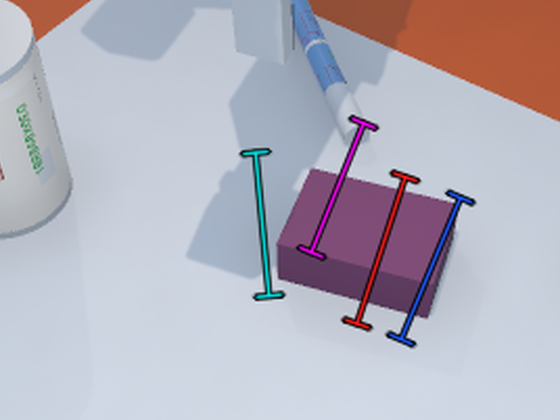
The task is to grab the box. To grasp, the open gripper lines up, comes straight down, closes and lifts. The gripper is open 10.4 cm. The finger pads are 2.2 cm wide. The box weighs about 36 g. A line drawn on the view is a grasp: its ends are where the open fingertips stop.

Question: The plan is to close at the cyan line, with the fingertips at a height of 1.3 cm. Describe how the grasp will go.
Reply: A finger catches its edge, and pushes it aside.
